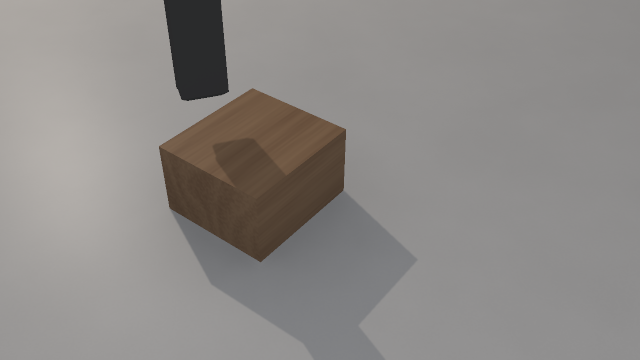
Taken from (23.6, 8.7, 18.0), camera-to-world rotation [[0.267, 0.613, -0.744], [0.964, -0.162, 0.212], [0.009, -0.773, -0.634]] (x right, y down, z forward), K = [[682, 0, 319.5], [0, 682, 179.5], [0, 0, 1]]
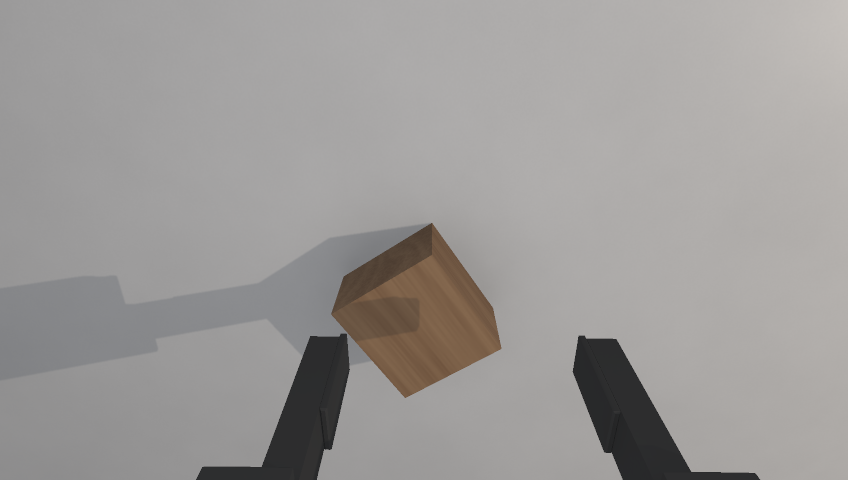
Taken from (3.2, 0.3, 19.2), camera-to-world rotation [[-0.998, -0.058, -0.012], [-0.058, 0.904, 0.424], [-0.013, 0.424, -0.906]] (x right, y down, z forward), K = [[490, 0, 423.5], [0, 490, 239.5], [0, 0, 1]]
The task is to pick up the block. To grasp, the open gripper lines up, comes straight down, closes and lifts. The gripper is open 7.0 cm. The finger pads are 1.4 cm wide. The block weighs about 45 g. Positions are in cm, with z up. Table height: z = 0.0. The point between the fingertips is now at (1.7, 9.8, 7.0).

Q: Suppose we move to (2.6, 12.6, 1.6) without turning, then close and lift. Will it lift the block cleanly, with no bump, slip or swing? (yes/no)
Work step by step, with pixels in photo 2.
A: Open fingertips: (346, 324) and (508, 325)
Their height above the table: 1.6 cm
Way in: clear.
The fingers overlap it by 1.4 cm from their tips.
Width at the pads: 6.2 cm
Once gripped, the pads press on it about 15° from head-on.
Weight: about 45 g
Center of mass: (418, 310), 0.8 cm horizontally from the middle of where it's gripped
The pads can hold that.
Answer: yes
